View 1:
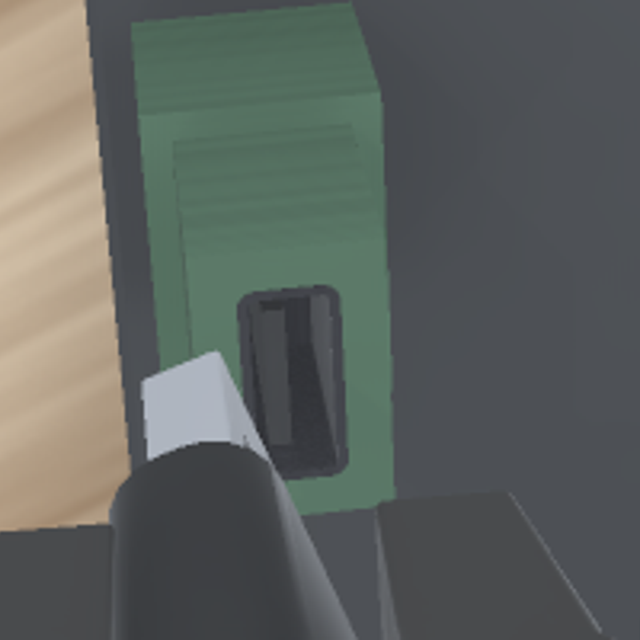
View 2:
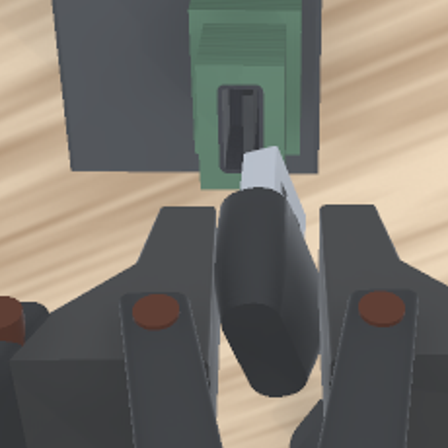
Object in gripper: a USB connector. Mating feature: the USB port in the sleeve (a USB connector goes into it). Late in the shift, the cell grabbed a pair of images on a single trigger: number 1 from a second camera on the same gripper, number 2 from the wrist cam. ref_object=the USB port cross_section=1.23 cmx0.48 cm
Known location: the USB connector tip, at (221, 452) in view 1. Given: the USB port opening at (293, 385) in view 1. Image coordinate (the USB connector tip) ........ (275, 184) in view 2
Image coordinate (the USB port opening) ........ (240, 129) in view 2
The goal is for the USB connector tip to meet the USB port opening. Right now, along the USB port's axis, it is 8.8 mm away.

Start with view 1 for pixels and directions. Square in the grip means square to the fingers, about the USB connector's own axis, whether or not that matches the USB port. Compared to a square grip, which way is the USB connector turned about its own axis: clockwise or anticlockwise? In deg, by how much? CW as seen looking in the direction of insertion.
18 degrees anticlockwise
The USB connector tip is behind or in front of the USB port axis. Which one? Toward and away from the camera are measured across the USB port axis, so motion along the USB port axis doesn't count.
in front
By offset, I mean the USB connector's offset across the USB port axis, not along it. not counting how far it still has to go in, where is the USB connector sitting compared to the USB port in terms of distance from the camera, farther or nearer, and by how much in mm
nearer, 3 mm
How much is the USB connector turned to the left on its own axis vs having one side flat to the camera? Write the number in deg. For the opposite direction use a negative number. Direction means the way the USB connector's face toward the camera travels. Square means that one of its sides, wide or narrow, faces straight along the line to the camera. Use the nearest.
15
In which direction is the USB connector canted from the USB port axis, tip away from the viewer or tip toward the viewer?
away
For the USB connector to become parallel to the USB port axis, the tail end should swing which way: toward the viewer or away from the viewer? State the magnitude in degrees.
5 degrees away
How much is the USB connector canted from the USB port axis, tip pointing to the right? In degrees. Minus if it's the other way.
-1
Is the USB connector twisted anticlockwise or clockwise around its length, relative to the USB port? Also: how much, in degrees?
18 degrees anticlockwise
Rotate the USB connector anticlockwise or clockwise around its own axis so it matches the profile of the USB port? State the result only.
clockwise
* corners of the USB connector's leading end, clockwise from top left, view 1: (139, 378), (217, 346), (300, 523), (225, 554)
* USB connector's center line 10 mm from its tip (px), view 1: (239, 574)
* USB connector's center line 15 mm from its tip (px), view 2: (270, 262)
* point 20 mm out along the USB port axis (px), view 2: (231, 213)
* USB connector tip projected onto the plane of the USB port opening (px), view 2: (277, 149)
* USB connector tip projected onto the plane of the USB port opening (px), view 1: (208, 351)
